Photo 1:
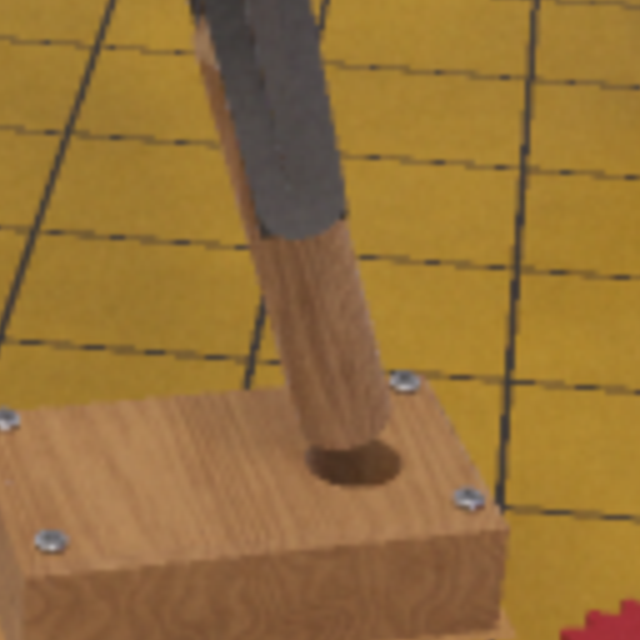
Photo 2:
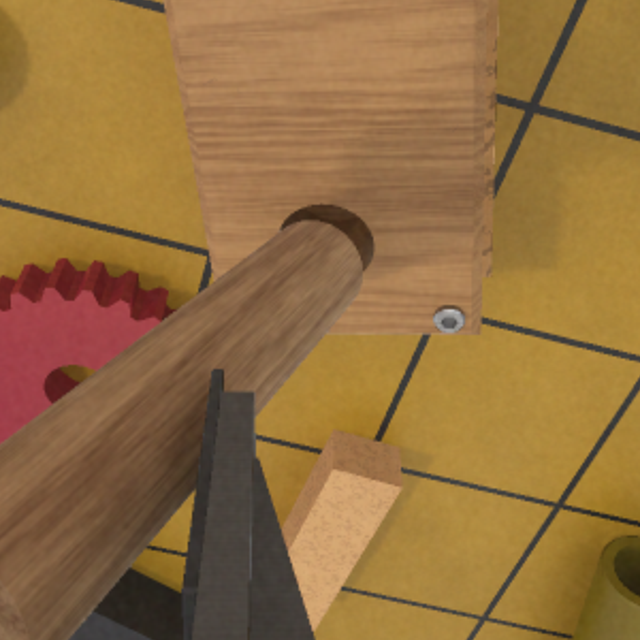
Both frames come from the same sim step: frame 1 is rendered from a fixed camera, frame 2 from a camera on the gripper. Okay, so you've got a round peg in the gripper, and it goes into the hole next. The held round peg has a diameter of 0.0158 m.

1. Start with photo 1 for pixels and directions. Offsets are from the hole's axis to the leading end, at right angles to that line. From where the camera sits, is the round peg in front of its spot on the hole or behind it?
in front
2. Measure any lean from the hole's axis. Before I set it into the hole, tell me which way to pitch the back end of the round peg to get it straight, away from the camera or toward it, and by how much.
Away from the camera by 17°
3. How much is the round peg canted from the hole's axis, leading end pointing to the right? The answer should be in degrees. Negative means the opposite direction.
13
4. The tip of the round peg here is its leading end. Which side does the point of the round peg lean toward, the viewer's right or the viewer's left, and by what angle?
The viewer's right, 13°
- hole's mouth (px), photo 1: (353,460)
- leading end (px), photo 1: (344,412)
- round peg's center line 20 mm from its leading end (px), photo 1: (322,331)
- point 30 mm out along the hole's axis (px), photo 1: (367,305)
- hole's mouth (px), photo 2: (325,245)
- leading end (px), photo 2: (314,268)
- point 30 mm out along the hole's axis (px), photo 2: (304,367)
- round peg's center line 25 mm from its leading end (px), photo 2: (254,326)
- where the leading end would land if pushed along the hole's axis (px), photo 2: (320,232)
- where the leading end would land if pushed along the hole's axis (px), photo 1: (339,464)
